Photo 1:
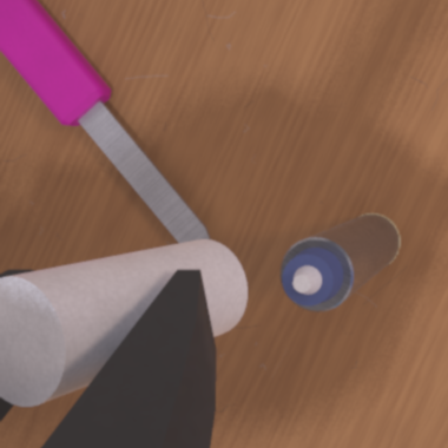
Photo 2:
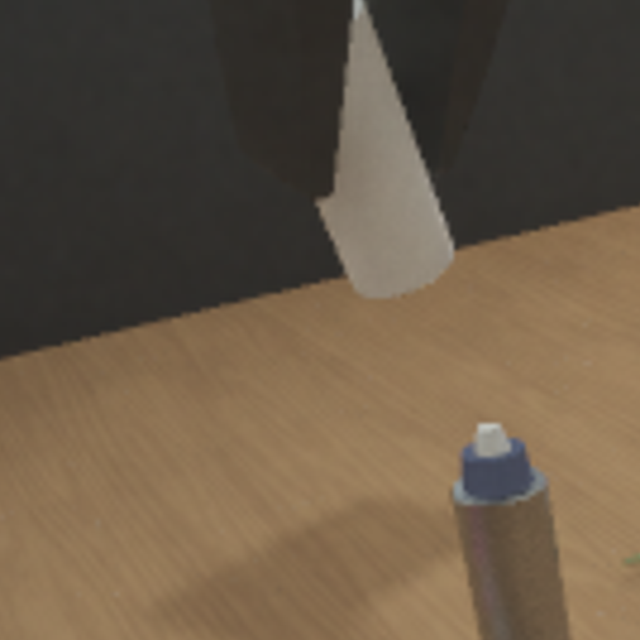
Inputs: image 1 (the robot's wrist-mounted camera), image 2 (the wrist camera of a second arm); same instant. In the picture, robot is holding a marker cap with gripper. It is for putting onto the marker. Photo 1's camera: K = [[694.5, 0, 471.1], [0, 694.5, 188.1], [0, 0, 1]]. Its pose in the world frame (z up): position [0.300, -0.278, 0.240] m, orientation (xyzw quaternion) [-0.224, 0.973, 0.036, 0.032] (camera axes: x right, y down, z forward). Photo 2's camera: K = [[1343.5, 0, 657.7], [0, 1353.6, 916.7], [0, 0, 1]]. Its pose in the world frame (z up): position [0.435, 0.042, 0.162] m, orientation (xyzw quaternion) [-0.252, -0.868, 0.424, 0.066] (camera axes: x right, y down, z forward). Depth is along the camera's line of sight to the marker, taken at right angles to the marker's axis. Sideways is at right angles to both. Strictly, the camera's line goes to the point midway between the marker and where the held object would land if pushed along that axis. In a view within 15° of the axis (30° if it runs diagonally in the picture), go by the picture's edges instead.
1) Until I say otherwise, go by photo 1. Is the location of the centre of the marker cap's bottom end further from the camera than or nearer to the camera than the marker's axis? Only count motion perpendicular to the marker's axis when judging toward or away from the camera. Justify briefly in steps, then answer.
Photo 1: leading end at (208, 287), marker at (301, 283)
Photo 2: leading end at (404, 268), marker at (488, 426)
Let g be the gap along the axis, d the offset away from photo 1's camera, and s the offset downward in photo 1
s ≈ -9.1 mm
In photo 1 it looks 16.6 mm out along the axis: 0.36 g + 0.93 d + 0.06 s = 16.6
In photo 2 it looks 29.7 mm out along the axis: 0.95 g - 0.31 d - 0.09 s = 29.7
Solving: g = 32.3 mm, d = 5.9 mm
=> further
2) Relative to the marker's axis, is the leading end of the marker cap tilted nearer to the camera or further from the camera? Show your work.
Leading end at (208, 287)
30 mm back along its center line: (85, 322)
If it were straight, that would be at (127, 322)
The difference has a component of 42.2 px further from the camera
At about 5.56 px/mm, that's 42.2 / 5.56 = 7.6 mm
Its rear end leans asin(7.6 / 30) = 15° that way, so its leading end points nearer to the camera
=> nearer
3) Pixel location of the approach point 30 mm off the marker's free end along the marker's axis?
(256, 310)
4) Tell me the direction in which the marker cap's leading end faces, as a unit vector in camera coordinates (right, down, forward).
[0.35, -0.07, 0.93]
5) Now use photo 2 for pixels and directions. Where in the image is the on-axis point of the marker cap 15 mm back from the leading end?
(372, 188)
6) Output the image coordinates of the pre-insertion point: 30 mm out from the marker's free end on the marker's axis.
(460, 269)
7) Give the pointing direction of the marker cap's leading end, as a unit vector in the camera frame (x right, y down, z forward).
[0.24, 0.58, 0.78]
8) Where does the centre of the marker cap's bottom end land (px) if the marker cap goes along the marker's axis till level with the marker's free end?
(438, 439)
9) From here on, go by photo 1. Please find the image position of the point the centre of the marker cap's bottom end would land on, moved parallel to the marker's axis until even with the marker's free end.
(265, 262)
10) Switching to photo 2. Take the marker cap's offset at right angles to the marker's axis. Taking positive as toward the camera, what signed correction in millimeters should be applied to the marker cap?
-2.8 mm
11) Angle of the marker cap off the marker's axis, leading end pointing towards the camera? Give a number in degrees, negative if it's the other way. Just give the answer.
-12
